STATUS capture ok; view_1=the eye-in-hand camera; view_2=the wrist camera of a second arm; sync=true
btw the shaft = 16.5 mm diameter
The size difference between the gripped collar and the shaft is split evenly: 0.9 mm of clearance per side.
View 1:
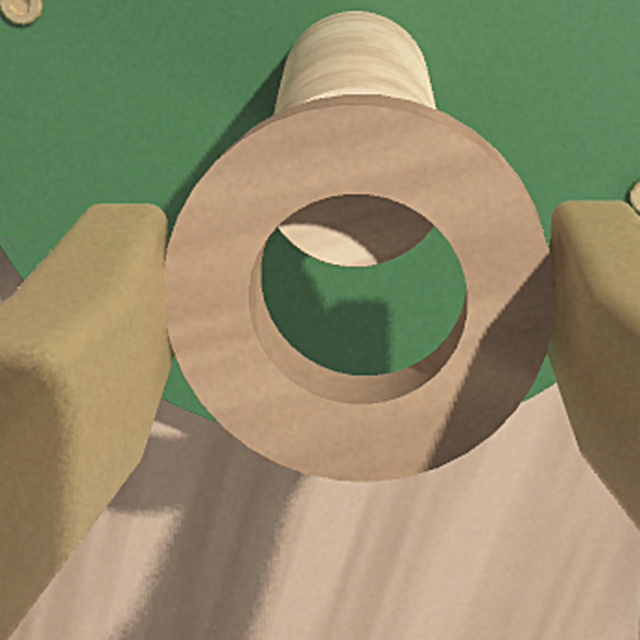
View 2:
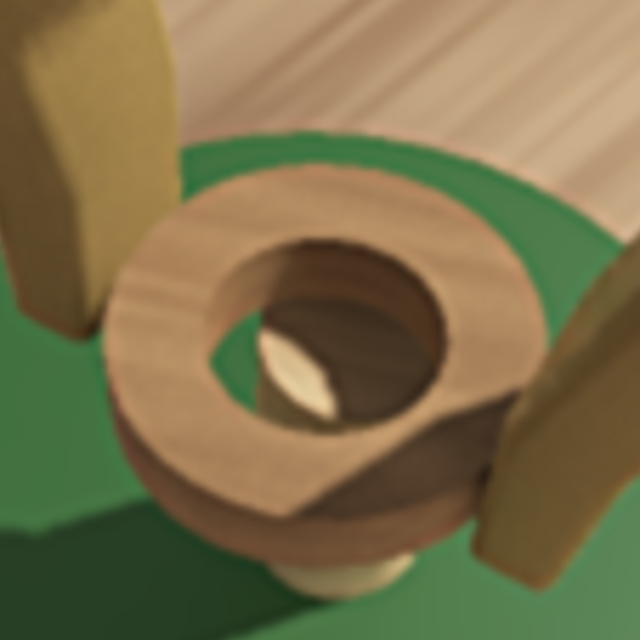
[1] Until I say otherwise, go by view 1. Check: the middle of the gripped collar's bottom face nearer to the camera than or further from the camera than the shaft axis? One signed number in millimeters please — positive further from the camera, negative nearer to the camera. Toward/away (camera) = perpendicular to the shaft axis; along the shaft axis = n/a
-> 8.1

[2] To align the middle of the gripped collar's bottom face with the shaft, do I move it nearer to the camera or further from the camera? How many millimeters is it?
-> 8.1 mm nearer

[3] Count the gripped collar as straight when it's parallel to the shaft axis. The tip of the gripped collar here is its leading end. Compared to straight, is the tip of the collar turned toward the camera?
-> No

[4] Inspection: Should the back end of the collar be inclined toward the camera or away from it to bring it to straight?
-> The back end should be inclined 7° away from the camera.
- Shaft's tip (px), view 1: [355, 179]
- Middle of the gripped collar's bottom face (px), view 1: [363, 278]
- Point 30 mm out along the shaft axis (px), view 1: [355, 325]
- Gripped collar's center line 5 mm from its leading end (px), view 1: [359, 295]
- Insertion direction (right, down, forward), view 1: [-0.03, -0.38, 0.93]
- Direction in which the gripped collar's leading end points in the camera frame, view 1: [0.04, -0.27, 0.96]
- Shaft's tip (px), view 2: [363, 329]
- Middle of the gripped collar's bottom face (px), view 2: [321, 390]
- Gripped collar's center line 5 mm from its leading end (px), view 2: [324, 348]
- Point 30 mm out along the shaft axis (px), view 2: [398, 85]
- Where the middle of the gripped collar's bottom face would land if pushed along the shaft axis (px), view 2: [318, 410]
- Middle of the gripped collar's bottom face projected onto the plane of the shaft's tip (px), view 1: [363, 264]

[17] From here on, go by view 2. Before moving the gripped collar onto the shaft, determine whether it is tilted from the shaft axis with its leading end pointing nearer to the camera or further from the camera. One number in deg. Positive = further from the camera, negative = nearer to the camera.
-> -8

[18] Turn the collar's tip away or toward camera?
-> away

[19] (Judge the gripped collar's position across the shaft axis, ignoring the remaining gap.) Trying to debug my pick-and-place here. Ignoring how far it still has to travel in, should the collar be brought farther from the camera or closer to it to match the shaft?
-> Farther
